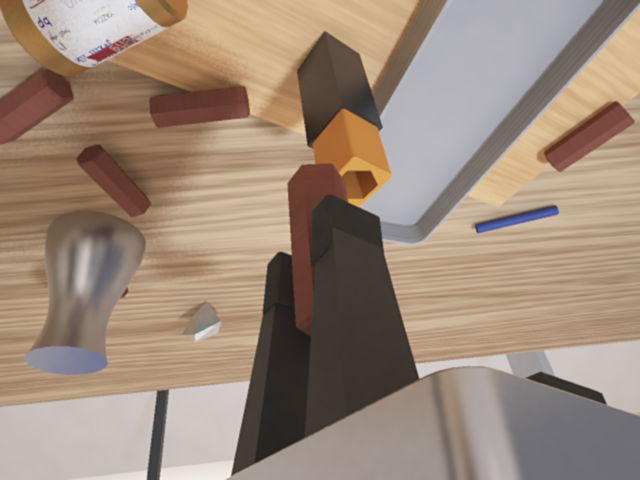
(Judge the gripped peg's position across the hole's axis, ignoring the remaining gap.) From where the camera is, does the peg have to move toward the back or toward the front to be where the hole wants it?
back
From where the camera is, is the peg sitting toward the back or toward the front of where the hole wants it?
front
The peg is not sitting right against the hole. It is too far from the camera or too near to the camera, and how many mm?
Too near to the camera, by 34.3 mm.
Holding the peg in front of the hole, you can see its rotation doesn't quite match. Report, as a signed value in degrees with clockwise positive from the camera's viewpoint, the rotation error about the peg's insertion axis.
-4 degrees
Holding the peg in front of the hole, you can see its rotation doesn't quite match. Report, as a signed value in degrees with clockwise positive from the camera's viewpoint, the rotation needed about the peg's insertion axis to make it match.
+4 degrees
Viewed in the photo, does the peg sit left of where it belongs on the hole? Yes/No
Yes
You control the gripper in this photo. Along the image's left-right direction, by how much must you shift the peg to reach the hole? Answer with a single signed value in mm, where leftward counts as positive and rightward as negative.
-15.5 mm
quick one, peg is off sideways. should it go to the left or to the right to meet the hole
to the right
